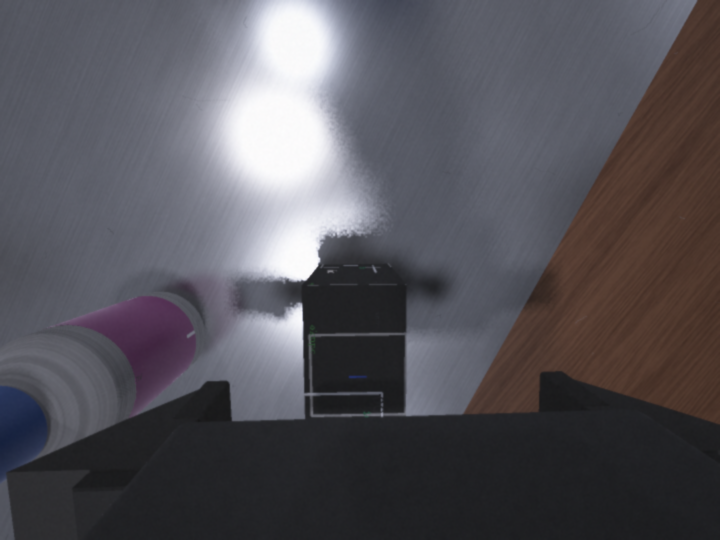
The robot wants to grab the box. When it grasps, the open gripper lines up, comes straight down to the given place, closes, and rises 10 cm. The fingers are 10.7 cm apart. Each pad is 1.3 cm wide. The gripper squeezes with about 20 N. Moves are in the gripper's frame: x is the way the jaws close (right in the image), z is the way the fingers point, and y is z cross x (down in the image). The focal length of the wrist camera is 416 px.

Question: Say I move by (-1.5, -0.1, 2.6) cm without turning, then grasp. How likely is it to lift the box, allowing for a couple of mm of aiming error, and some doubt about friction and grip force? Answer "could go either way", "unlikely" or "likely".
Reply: likely
